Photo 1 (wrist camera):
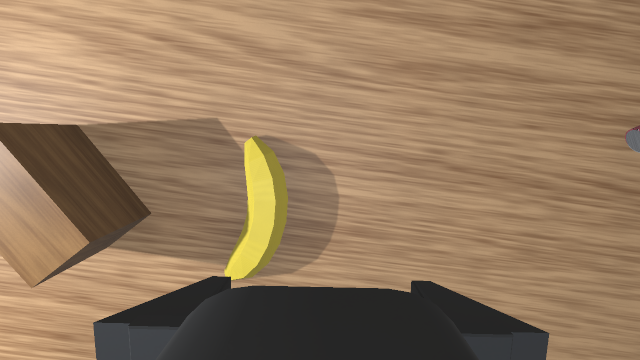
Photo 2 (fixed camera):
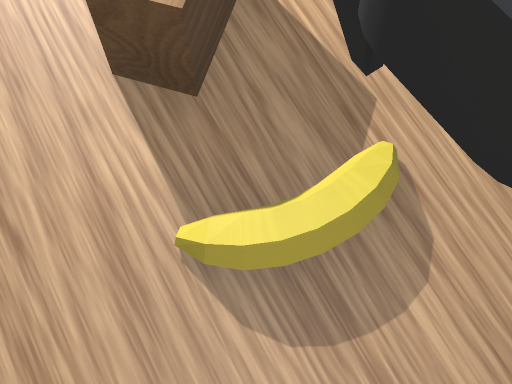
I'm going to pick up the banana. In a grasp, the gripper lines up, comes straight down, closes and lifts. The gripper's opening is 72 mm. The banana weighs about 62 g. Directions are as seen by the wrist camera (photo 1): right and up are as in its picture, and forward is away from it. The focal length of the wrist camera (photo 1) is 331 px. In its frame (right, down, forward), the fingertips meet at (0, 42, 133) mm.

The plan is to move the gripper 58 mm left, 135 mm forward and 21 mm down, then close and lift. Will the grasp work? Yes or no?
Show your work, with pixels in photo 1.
Open fingertips: (204, 257) and (293, 259)
Their height above the table: 20 mm
Way in: clear.
The fingers overlap it by 7 mm from their tips.
They meet a corner or a slope.
That's too steep for friction to hold.
Answer: No

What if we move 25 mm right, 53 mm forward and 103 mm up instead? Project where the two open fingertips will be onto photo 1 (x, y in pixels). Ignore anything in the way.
(301, 71) and (429, 73)

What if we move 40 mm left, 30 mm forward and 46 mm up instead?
(166, 171) and (312, 174)

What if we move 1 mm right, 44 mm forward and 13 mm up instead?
(254, 233) and (389, 236)

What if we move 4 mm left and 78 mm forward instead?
(257, 245) and (371, 248)

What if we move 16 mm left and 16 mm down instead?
(190, 323) and (369, 327)

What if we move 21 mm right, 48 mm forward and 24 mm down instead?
(292, 300) and (425, 303)

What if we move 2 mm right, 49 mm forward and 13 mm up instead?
(258, 232) and (389, 235)
